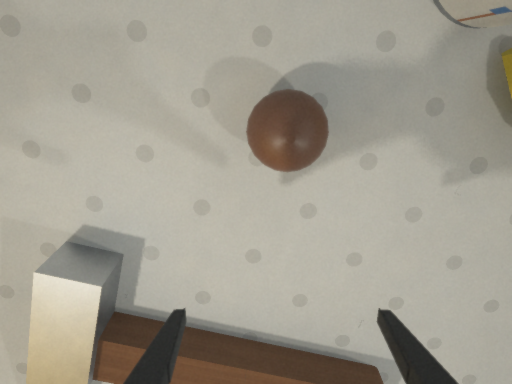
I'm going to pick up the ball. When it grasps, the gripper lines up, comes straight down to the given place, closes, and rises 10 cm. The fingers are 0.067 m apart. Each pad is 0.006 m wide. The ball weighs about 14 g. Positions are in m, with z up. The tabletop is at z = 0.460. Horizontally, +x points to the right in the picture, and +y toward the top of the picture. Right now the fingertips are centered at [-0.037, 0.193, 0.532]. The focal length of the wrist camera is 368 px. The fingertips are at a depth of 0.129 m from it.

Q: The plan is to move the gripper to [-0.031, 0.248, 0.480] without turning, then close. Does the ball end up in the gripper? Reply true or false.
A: true
